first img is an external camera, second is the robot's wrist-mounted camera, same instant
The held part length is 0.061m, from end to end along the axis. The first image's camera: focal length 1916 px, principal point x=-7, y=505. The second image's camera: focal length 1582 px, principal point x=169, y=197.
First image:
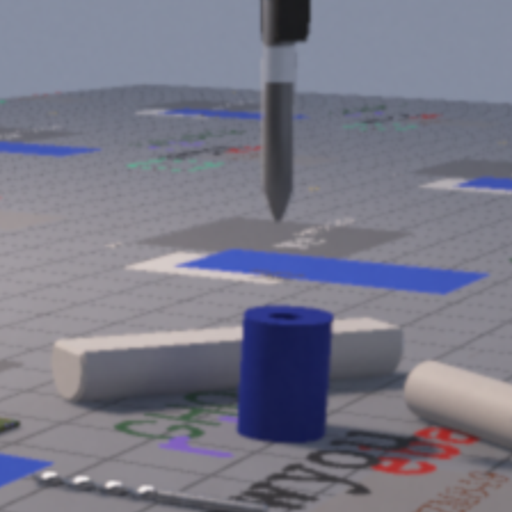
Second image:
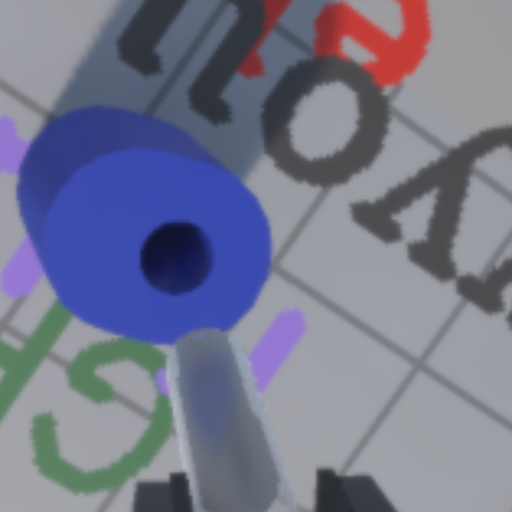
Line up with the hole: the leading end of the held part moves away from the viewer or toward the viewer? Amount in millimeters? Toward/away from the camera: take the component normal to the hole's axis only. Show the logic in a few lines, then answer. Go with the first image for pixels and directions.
The first image: tip at x=278, y=223, hole at x=285, y=316
The second image: tip at x=200, y=342, hole at x=177, y=258
Let g be the gap along the axis, d the offset away from the first image's camera, and s the offset to the right in the first image
s ≈ -3.2 mm
In the first image it looks 22.6 mm out along the axis: 0.98 g + 0.17 d = 22.6
In the second image it looks 8.2 mm out along the axis: 0.32 g - 0.72 d - 0.61 s = 8.2
Solving: g = 22.8 mm, d = 1.5 mm
Answer: Toward, 1.5 mm
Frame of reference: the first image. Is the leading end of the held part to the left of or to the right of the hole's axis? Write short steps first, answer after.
Tip at x=278, y=223, hole at x=285, y=316
Gap along the axis ≈ 22.7 mm
Pushed straight in, it lands at x=272, y=314
Its miss has a component of 13.0 px to the left
Scale that way ≈ 4.06 px/mm
Offset = 13.0 / 4.06 = 3.2 mm
Answer: Left
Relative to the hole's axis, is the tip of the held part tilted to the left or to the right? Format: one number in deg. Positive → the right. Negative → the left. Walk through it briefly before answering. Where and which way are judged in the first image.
Tip at x=278, y=223
30 mm back along its center line: x=278, y=99
If it were straight, that would be at x=285, y=99
The difference has a component of 6.7 px to the left
At about 4.16 px/mm, that's 6.7 / 4.16 = 1.6 mm
Its rear end leans asin(1.6 / 30) = 3° that way, so its tip points to the right
Answer: 3
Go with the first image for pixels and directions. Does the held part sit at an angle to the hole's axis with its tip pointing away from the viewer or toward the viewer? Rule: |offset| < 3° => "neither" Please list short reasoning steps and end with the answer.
If it were straight, the held part would be seen about 83° from end-on
It's seen about 89° from end-on
Its rear end leans 89 - 83 = 6° away from the viewer, so its tip points toward the viewer
Answer: Toward
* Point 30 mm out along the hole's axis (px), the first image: x=293, y=194
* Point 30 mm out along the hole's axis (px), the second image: x=237, y=336
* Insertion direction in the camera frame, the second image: [-0.19, -0.22, 0.96]
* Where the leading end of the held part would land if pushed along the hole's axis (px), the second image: x=159, y=282
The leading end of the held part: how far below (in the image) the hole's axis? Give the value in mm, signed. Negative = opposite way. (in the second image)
2.8
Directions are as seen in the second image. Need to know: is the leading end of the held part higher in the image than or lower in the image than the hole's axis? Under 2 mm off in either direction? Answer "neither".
Lower
